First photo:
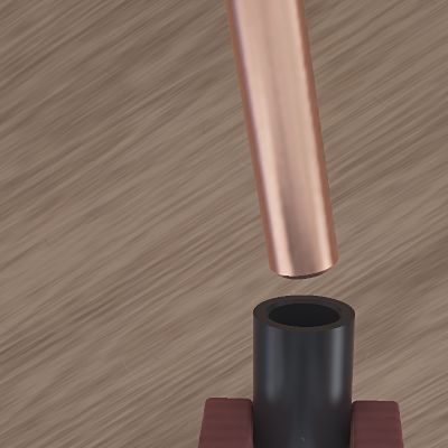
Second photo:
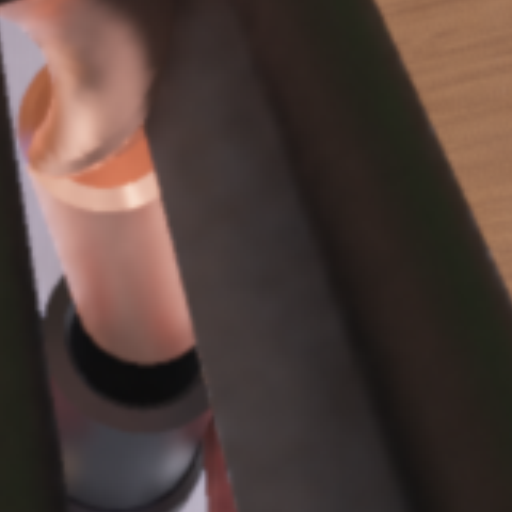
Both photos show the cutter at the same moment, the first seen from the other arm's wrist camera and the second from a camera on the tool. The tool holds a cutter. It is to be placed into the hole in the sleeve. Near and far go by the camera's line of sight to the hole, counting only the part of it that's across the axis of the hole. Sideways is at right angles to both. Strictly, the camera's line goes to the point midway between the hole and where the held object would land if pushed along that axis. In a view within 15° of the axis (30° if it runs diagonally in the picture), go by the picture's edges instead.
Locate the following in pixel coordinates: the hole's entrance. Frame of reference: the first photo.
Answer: [304, 312]
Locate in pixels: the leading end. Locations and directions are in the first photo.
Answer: [305, 267]
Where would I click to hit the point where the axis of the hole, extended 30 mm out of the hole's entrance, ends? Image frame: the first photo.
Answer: [308, 121]
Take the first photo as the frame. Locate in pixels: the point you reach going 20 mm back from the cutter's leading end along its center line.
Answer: [286, 144]
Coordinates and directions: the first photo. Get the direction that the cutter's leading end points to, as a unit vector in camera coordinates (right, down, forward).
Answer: [0.13, 0.91, 0.40]
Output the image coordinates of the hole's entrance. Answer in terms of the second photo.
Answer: [138, 336]
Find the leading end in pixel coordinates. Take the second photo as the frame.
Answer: [145, 297]
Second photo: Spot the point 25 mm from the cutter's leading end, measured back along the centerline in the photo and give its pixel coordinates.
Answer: [126, 212]
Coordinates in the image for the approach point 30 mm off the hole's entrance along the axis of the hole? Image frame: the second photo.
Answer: [179, 207]
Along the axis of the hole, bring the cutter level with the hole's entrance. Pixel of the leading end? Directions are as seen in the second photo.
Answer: [137, 324]
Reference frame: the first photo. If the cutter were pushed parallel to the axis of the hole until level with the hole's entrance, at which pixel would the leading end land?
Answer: [304, 310]
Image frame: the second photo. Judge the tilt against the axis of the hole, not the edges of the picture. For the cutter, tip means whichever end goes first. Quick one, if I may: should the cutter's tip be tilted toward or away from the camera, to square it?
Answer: Toward
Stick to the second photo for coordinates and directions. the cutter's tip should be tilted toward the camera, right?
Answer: yes
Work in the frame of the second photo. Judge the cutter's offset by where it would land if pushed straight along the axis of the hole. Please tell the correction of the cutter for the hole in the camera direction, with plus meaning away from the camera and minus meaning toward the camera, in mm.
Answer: -1.0 mm
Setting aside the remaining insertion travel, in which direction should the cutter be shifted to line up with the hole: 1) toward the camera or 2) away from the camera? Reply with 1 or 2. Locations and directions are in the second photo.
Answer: 1
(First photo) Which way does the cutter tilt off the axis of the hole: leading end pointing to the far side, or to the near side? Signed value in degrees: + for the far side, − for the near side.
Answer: +5
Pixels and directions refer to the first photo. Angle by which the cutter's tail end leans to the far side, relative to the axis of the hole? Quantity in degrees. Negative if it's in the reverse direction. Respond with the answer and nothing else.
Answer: -5
